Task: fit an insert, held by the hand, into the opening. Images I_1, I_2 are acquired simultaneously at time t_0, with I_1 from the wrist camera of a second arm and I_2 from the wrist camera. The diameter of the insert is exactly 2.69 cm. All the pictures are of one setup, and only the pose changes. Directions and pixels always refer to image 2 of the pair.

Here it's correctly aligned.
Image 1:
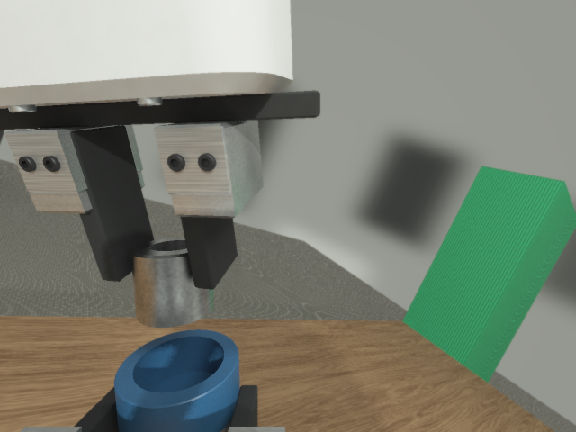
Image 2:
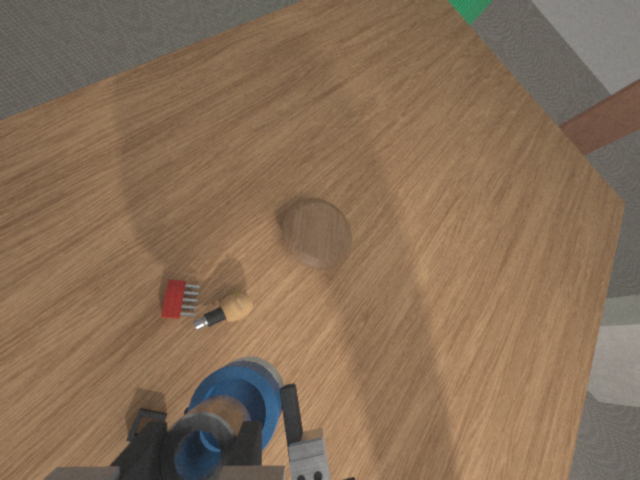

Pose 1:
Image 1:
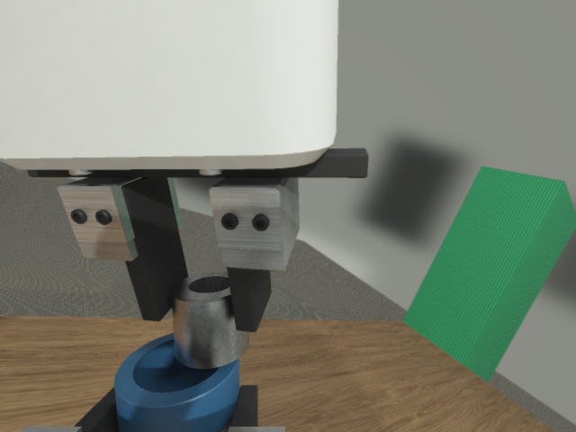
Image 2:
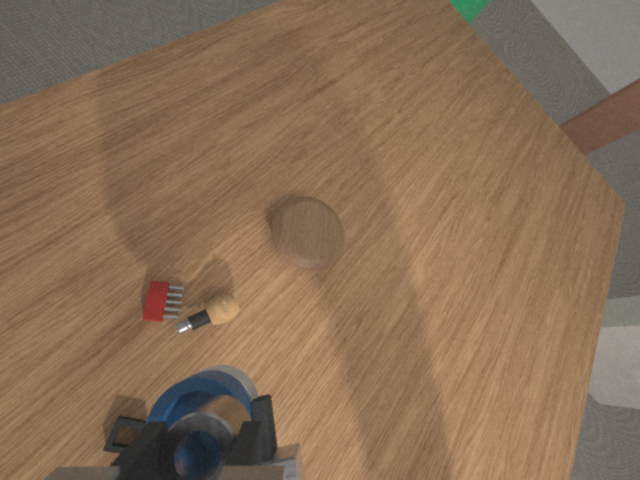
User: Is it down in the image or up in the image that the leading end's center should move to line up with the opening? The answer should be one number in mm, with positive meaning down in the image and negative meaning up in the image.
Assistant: +2.4
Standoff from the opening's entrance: 6.5 mm
